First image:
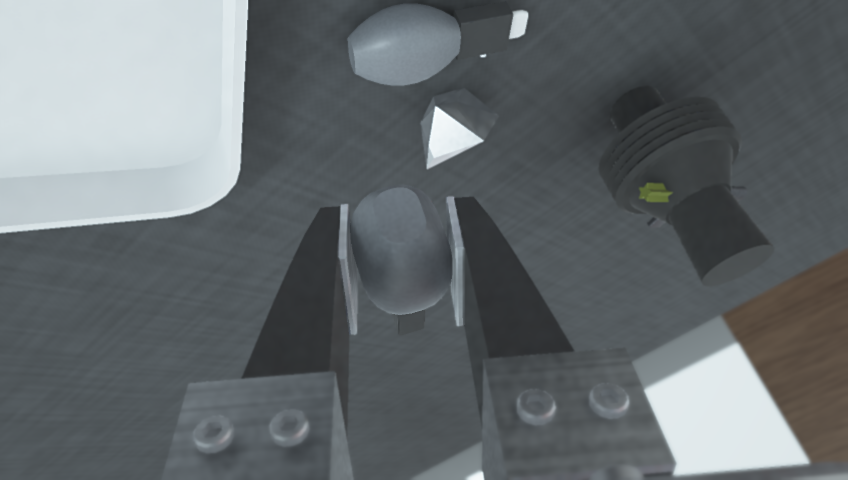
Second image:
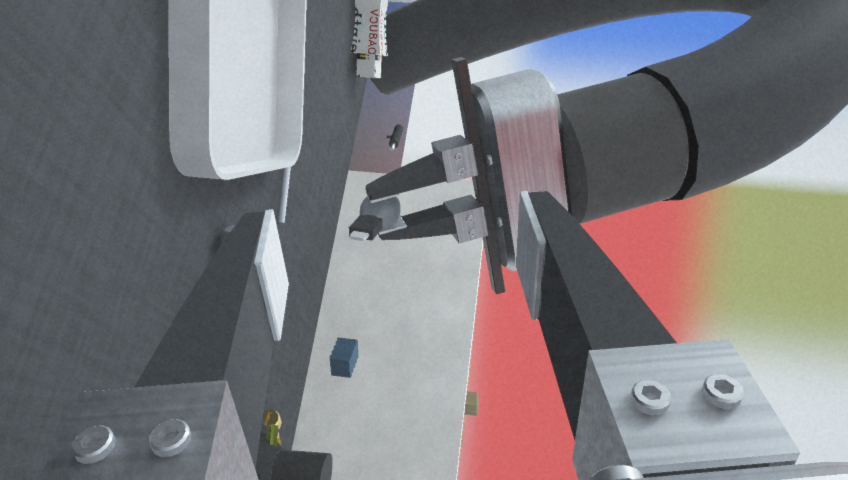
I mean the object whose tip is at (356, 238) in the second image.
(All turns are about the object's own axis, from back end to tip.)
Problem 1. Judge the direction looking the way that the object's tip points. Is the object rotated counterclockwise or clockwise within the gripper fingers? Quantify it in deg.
counterclockwise, 12.8°
